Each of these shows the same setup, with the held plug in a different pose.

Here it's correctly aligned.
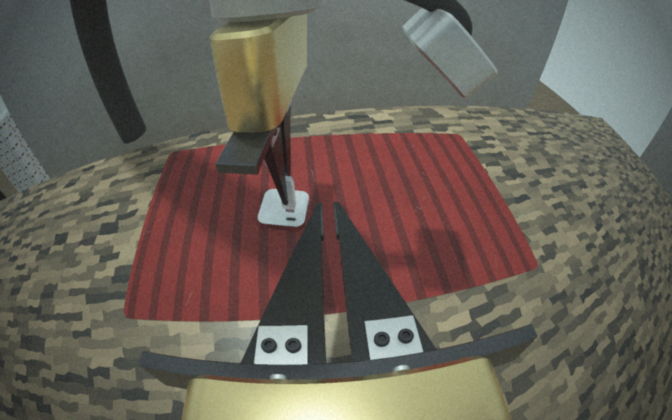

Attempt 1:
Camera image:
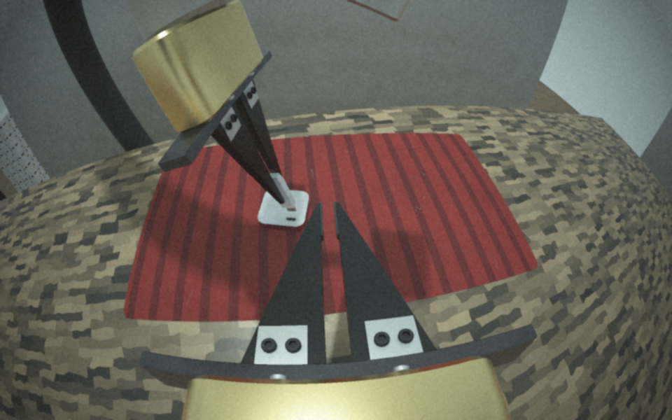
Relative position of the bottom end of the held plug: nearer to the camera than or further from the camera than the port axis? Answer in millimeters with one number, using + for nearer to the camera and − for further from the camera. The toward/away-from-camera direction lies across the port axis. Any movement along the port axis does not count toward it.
6.1
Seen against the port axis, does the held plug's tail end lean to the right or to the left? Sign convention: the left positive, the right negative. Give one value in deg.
16
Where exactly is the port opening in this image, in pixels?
[291, 219]
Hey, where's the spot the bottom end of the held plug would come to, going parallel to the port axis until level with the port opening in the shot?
[293, 224]
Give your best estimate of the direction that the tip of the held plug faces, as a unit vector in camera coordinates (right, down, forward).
[0.24, 0.64, 0.73]

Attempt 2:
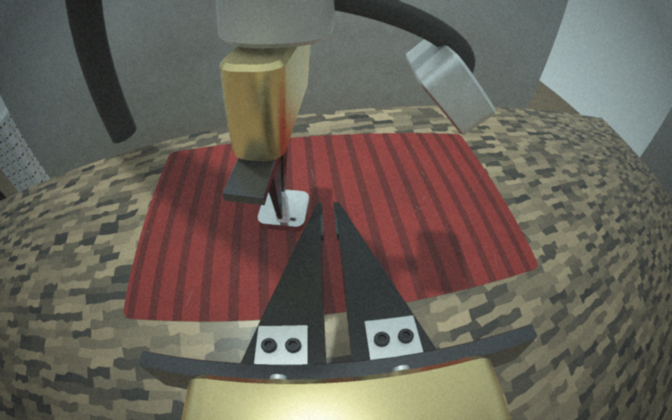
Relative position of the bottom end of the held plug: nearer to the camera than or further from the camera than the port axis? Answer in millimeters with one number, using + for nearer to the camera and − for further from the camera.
4.6
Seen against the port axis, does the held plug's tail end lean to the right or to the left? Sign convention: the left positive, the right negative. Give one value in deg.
-1
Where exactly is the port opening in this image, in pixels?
[291, 219]
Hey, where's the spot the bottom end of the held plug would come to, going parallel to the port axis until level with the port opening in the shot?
[284, 224]
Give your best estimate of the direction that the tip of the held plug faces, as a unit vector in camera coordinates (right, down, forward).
[-0.06, 0.62, 0.78]

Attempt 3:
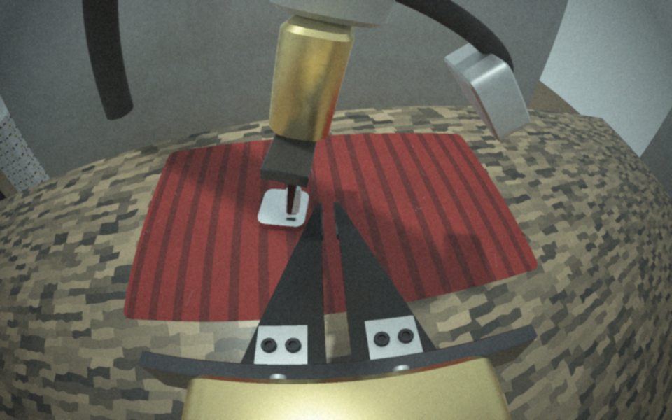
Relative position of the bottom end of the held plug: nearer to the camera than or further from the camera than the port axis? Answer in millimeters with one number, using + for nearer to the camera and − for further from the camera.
4.7
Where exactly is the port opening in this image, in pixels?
[291, 219]
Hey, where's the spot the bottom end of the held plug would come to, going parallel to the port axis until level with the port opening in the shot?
[293, 223]
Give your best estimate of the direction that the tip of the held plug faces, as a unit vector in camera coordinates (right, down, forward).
[-0.18, 0.49, 0.86]

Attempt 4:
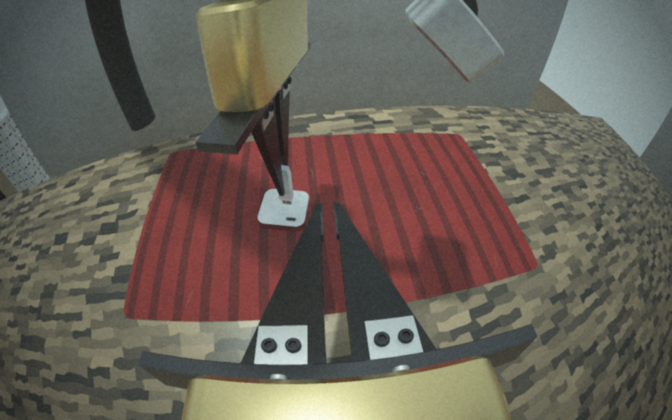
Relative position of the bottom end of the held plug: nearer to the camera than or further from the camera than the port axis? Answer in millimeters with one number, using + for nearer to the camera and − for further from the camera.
-0.4
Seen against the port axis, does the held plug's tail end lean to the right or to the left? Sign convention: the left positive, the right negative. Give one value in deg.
0
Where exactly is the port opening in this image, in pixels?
[291, 219]
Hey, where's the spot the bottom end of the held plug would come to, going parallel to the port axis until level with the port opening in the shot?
[289, 219]
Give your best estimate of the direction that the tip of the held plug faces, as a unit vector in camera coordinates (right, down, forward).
[-0.04, 0.62, 0.78]

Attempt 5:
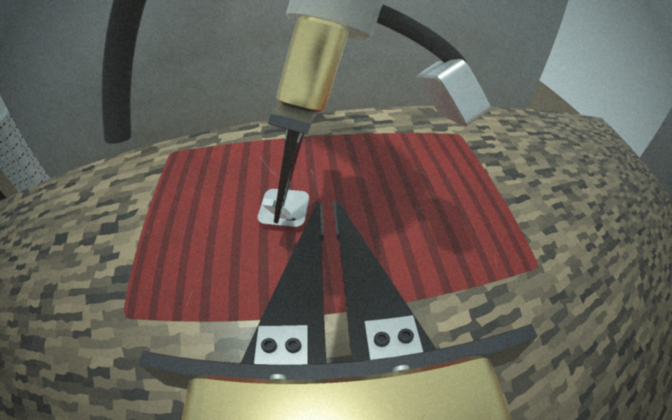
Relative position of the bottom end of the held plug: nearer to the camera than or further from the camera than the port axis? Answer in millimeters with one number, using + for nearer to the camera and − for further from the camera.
1.2
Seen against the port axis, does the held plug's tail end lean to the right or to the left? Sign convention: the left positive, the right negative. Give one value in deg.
19
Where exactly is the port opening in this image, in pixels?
[291, 219]
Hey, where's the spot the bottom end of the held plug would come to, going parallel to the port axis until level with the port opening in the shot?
[288, 220]
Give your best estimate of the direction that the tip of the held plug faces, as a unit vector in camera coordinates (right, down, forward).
[0.21, 0.32, 0.92]

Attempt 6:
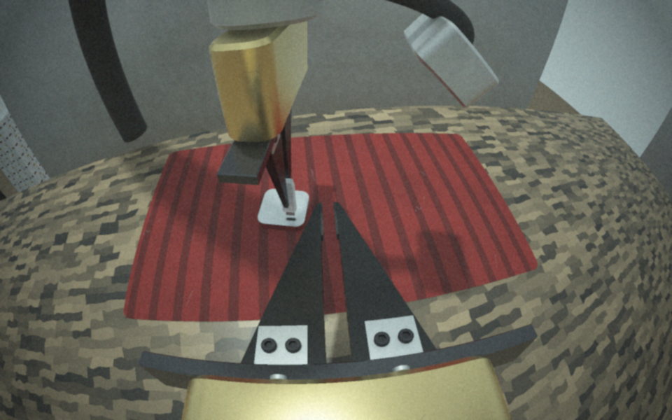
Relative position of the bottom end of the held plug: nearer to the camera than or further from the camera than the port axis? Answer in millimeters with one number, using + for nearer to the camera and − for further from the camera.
1.4
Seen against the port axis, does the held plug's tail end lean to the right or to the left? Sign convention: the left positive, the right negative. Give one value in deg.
-1
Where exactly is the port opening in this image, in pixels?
[291, 219]
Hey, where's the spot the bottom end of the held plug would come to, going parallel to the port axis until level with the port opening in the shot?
[291, 220]
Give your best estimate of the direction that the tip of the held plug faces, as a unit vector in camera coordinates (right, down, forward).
[-0.04, 0.66, 0.75]

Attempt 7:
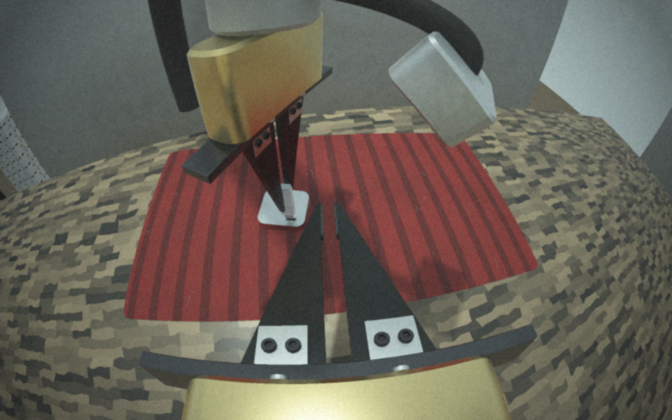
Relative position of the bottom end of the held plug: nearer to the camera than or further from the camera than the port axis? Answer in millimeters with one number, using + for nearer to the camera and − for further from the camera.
1.4
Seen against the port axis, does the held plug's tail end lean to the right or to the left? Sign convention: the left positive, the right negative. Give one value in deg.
0
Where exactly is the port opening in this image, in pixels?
[291, 219]
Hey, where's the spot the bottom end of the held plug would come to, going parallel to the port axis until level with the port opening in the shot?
[289, 220]
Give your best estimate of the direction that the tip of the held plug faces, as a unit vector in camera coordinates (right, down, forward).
[-0.04, 0.61, 0.79]
